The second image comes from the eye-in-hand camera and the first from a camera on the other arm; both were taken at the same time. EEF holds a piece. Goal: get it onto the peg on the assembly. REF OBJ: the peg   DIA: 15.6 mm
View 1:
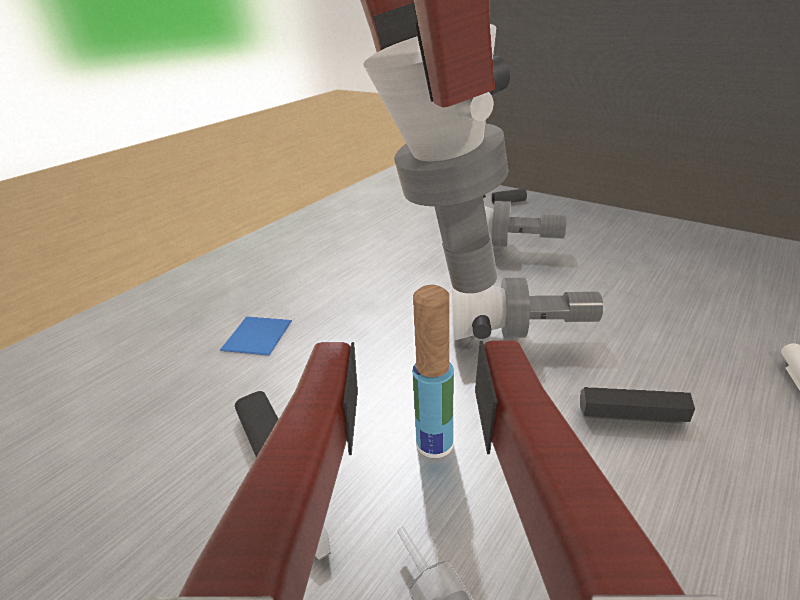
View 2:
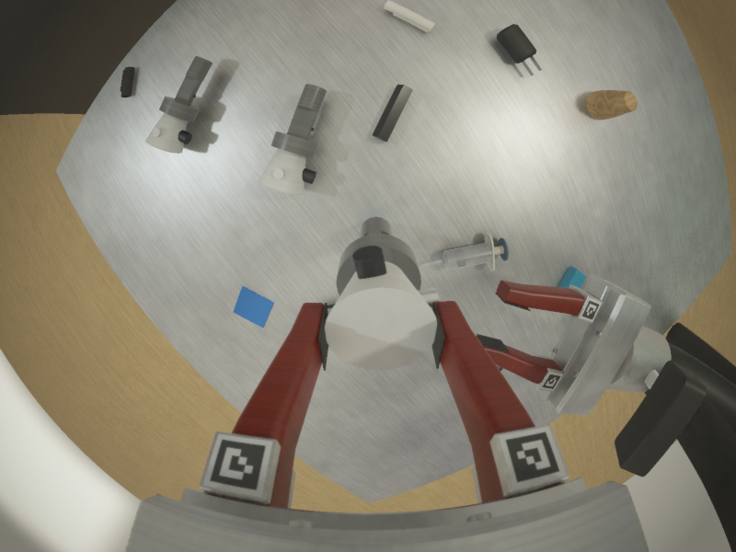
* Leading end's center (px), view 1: [474, 279]
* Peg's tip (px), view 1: [431, 291]
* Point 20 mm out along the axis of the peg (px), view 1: [430, 249]
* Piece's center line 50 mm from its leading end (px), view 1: [452, 170]
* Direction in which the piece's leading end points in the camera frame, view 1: [0.25, 0.77, 0.59]
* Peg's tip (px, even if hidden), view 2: [374, 259]
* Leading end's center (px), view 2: [376, 231]
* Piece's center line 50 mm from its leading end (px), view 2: [378, 273]
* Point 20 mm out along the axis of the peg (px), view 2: [375, 269]
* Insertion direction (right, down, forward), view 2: [0.01, -0.36, 0.93]
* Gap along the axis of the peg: 2.0 mm
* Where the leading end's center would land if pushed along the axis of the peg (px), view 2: [376, 230]
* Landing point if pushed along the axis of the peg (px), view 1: [473, 283]
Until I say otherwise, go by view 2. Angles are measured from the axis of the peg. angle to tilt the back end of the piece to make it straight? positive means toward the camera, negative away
+12°
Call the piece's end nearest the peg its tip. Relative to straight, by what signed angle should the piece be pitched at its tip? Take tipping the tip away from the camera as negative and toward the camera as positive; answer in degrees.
-12°
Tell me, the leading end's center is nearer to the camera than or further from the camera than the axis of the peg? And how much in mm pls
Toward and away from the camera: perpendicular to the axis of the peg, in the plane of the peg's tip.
Nearer, 19.1 mm
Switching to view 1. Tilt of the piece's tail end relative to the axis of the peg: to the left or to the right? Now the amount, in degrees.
Left, 11°
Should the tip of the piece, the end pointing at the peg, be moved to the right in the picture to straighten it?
No
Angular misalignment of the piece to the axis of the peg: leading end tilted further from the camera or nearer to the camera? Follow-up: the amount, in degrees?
Further, 5°
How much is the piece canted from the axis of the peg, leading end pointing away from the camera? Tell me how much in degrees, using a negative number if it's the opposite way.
5
